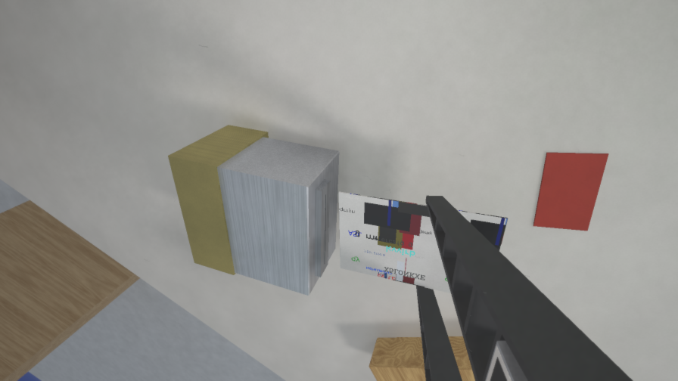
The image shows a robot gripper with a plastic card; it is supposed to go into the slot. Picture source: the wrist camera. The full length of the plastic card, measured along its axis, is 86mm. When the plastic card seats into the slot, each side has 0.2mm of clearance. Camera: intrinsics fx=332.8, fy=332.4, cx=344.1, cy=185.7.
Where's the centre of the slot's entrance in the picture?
(325, 231)
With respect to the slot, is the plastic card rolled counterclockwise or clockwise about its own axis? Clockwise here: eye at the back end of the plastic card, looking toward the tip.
Clockwise
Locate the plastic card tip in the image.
(339, 232)
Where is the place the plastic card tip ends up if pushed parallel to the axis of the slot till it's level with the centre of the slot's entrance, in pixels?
(322, 227)
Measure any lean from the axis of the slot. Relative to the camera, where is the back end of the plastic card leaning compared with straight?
Toward the camera
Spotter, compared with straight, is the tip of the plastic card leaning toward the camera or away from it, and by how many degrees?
Away from the camera, 3°
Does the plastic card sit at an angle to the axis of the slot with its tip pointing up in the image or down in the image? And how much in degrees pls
3 deg down
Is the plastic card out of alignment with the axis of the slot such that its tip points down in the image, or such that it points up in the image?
Down
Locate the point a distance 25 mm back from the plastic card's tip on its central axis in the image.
(380, 240)
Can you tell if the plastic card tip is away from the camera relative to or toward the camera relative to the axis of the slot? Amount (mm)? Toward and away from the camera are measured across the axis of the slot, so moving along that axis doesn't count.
8.3 mm toward
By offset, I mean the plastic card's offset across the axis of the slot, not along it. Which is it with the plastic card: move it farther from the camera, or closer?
Move it farther from the camera, 8.3 mm.
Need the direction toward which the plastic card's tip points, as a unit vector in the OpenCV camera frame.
[-0.94, -0.14, 0.30]
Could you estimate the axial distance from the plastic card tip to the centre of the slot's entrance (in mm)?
11.2
